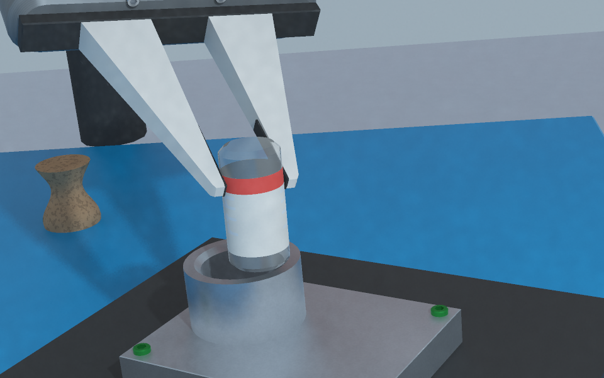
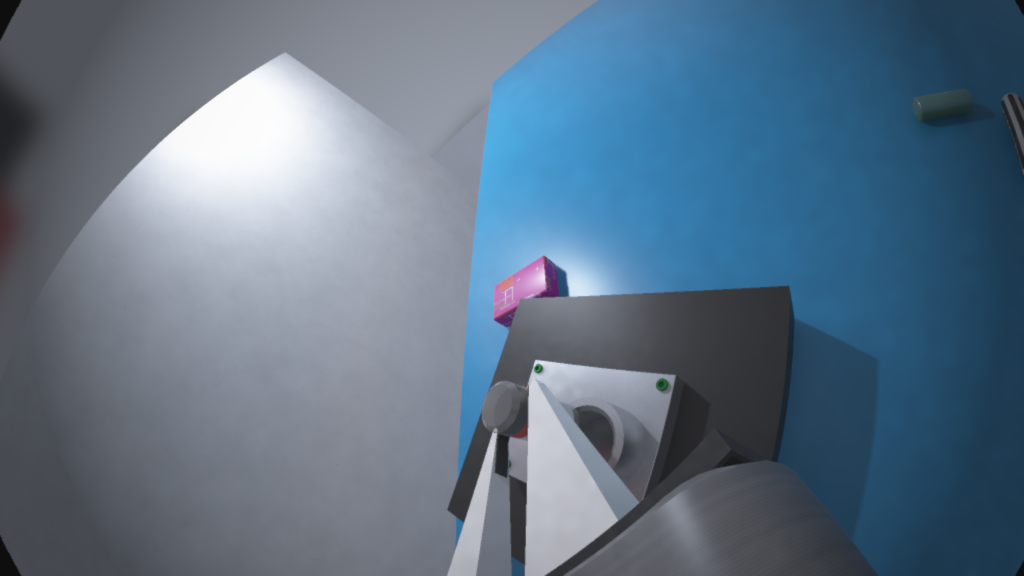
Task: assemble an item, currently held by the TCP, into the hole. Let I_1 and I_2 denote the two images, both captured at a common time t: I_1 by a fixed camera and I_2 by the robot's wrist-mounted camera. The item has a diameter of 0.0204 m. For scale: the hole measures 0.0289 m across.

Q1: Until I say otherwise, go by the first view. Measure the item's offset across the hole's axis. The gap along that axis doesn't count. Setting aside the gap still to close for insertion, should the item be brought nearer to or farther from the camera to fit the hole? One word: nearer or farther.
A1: farther
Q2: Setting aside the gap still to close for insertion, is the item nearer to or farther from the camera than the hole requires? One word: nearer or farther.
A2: nearer
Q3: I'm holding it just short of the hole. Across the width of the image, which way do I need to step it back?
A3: To the left.
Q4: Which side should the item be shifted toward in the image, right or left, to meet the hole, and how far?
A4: Left, 6.0 mm
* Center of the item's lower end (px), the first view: [260, 262]
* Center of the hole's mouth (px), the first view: [241, 259]
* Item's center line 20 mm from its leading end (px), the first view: [254, 206]
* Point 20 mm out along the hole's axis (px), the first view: [235, 204]
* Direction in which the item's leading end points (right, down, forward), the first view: [0.08, 0.94, 0.33]
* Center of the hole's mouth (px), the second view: [582, 441]
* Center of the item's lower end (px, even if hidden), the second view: [563, 425]
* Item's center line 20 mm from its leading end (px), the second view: [533, 417]
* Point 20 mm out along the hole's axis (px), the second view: [554, 433]
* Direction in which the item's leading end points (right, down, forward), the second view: [0.68, 0.44, 0.58]
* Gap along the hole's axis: 2.4 mm
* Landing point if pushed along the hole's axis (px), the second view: [566, 426]
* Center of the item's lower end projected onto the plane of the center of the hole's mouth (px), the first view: [260, 268]
